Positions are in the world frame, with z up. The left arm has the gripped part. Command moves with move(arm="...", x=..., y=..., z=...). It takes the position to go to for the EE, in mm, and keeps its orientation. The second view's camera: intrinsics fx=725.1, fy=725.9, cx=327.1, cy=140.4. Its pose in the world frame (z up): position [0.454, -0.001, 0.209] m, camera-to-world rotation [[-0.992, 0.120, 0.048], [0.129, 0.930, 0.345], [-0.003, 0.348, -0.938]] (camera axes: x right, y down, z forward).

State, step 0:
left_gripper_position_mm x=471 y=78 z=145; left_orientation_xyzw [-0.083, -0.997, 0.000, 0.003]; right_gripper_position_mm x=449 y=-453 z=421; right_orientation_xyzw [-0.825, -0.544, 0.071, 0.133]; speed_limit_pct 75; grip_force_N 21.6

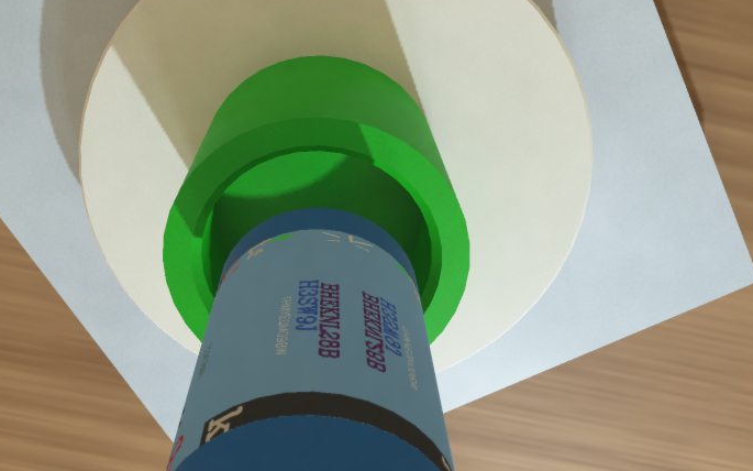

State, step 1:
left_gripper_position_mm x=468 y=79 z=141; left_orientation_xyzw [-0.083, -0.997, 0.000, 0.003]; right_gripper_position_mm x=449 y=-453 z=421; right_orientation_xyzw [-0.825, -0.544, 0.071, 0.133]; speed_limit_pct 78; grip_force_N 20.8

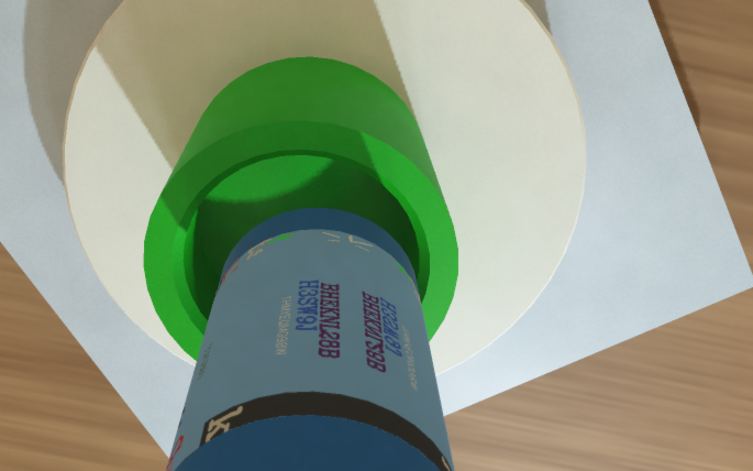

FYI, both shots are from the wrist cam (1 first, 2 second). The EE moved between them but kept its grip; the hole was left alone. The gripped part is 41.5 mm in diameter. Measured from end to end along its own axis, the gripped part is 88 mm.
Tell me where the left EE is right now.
x=468 y=79 z=141
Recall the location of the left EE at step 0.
x=471 y=78 z=145
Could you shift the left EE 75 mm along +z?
move(arm="left", x=468, y=79, z=216)
